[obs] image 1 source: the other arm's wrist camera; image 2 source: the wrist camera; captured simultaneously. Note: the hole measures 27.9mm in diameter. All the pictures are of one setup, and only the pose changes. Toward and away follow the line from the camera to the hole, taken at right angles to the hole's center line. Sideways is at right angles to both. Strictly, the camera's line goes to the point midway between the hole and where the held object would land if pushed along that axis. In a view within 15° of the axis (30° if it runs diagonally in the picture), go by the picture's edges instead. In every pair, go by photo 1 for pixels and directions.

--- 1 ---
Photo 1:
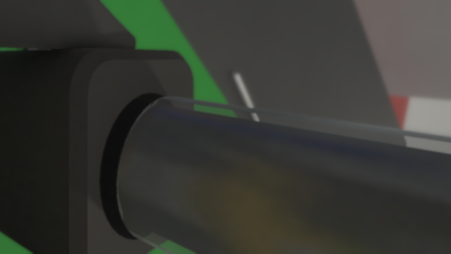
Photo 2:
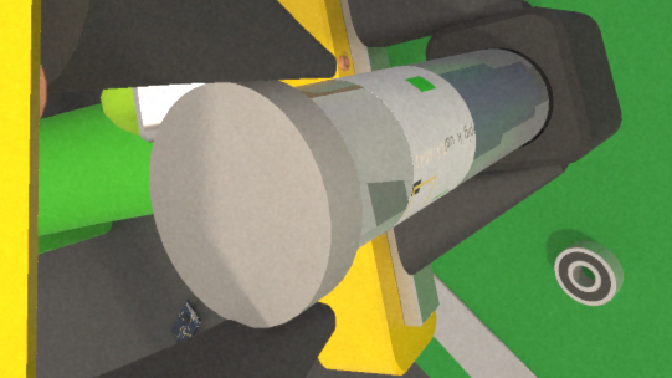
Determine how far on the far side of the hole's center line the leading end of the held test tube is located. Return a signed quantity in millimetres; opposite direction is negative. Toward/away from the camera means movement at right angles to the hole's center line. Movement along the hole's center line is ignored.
0.2
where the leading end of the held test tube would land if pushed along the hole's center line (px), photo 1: (149,162)

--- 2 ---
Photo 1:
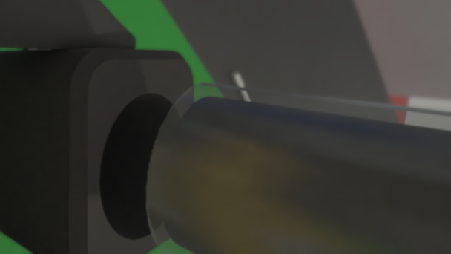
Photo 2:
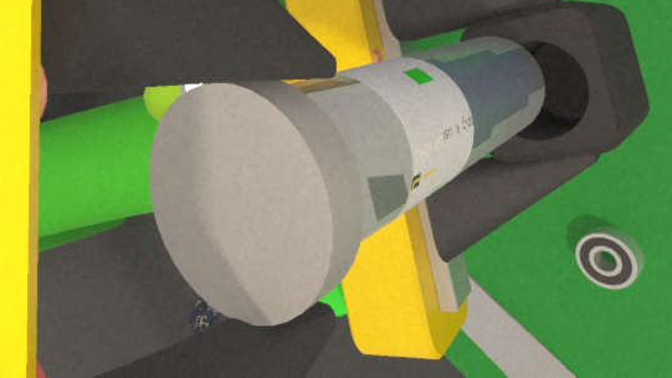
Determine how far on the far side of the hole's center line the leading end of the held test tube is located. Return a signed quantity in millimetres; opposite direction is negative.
-7.1
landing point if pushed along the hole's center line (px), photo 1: (128,150)

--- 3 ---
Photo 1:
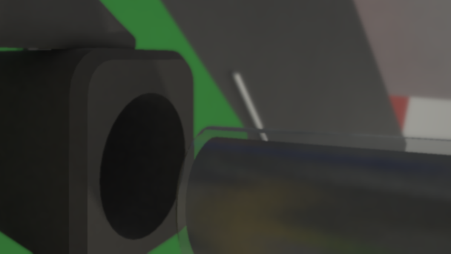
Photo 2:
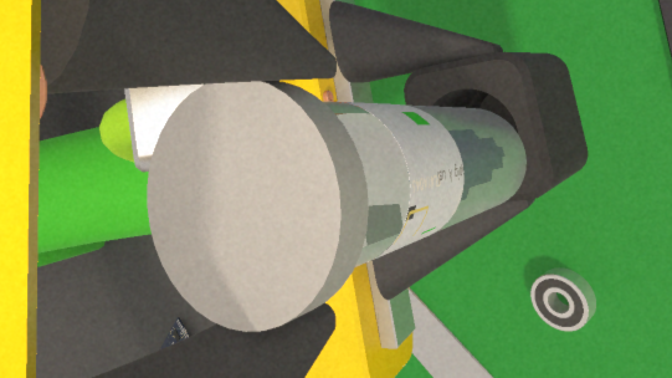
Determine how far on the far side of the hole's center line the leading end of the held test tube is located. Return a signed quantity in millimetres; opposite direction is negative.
5.9
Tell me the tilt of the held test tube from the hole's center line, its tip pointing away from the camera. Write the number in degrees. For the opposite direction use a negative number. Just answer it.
-2
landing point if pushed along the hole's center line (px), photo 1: (160,185)
